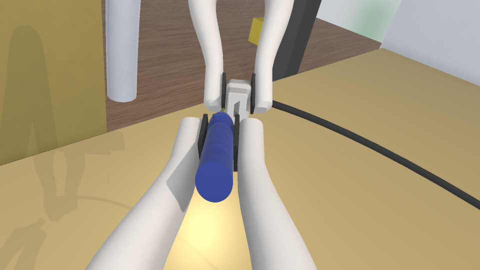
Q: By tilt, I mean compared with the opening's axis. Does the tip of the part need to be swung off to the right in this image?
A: Yes.
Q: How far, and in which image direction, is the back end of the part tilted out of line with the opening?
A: 2° to the right
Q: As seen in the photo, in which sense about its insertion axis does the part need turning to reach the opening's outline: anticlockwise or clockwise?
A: clockwise
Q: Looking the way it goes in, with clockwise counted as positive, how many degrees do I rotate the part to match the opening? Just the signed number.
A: +9
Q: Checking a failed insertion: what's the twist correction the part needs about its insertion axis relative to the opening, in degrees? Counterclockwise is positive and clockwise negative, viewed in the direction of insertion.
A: -9°
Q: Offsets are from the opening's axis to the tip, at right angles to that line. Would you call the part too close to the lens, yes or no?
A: No
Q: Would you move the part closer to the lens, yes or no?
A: Yes
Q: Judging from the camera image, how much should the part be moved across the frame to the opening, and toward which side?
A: 4 mm toward the right
